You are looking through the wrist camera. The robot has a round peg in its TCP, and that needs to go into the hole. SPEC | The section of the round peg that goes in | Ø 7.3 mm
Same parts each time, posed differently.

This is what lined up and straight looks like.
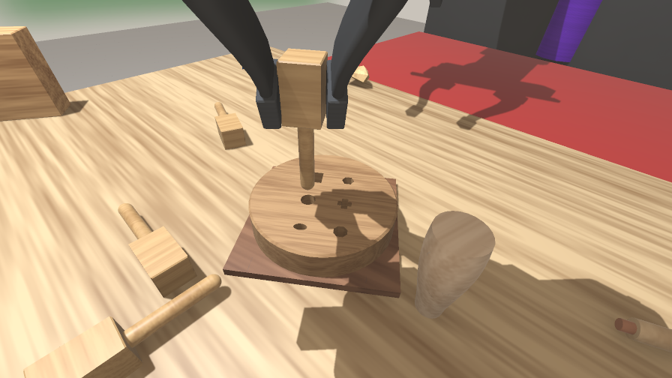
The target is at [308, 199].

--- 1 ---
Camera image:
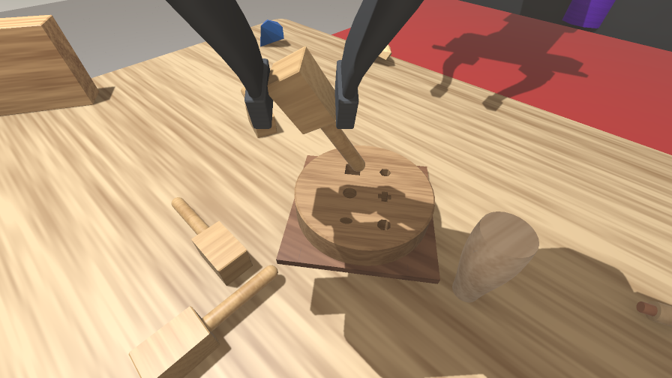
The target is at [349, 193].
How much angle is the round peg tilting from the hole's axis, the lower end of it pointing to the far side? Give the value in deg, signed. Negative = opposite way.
8
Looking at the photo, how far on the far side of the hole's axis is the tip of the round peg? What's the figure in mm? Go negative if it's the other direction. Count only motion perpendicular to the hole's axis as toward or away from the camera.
0.9
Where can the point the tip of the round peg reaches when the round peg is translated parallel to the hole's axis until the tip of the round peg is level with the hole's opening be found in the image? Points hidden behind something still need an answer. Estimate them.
[358, 192]

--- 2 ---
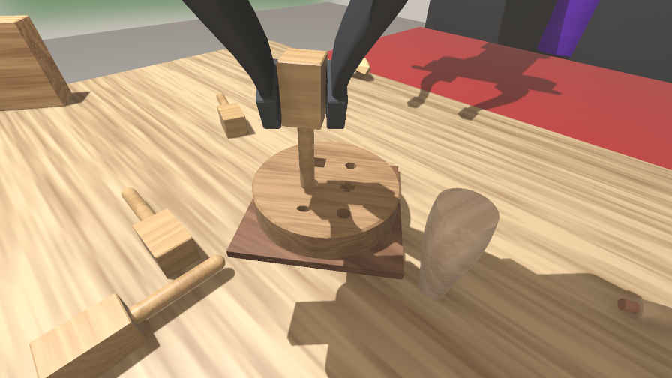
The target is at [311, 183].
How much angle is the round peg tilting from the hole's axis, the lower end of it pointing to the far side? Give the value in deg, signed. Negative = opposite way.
0
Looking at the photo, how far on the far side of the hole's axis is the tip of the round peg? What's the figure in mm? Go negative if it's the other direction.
-5.8
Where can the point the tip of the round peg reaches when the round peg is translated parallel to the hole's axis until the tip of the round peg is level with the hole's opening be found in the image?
[307, 190]

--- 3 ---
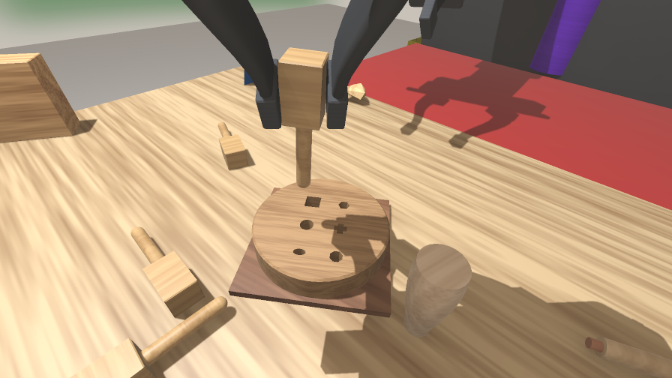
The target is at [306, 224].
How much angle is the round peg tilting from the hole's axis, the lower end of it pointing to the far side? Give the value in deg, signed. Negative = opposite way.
2
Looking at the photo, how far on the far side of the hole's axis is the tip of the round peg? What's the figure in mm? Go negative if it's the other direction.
1.1
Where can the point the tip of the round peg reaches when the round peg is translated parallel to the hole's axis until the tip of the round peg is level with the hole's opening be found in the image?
[305, 223]

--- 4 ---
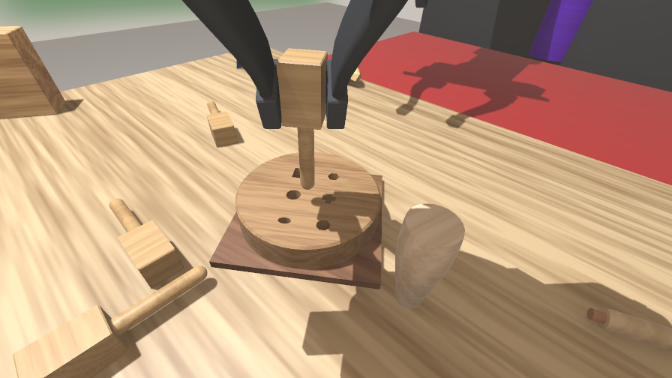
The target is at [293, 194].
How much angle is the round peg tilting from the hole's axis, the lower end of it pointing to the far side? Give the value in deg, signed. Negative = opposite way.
0
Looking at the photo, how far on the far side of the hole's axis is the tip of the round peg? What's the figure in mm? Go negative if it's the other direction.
-6.0
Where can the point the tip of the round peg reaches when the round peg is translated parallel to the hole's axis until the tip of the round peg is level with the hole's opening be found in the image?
[308, 201]

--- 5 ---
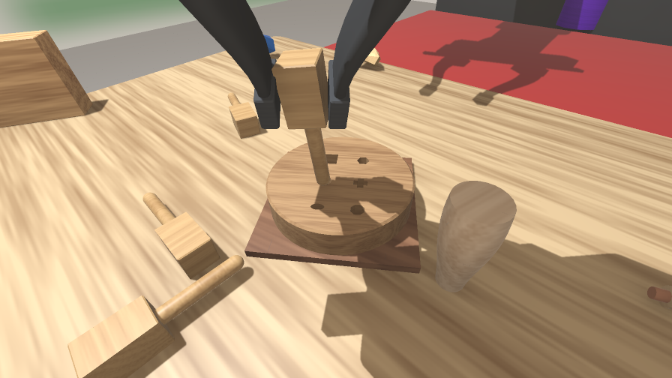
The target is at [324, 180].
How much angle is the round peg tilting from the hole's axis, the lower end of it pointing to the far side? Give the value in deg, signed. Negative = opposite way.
2
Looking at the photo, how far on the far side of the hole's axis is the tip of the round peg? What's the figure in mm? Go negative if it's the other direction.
-4.1
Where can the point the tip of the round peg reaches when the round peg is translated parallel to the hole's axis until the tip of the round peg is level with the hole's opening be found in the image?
[324, 185]

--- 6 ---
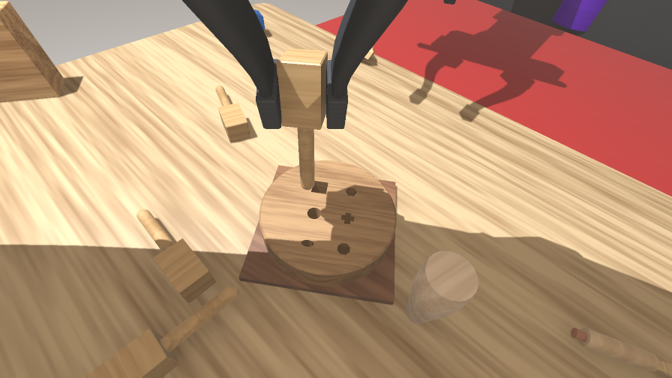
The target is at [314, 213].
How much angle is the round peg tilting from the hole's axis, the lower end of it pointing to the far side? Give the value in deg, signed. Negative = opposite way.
-11
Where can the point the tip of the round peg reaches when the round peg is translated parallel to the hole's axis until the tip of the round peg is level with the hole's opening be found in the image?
[308, 213]

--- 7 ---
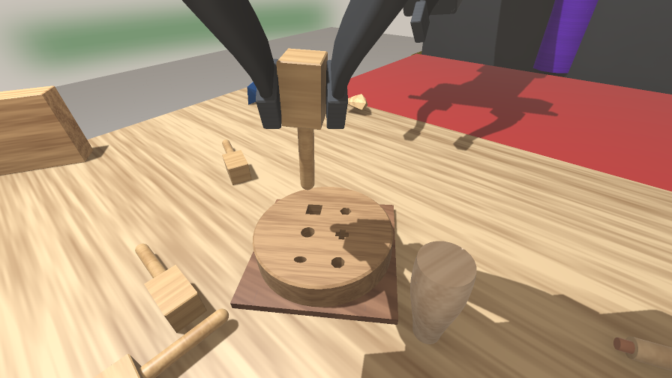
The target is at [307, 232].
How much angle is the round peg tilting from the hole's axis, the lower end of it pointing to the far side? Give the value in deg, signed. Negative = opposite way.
4
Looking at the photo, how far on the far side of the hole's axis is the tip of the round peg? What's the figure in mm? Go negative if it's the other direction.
2.5
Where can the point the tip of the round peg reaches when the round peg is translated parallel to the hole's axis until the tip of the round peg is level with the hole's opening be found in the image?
[312, 228]
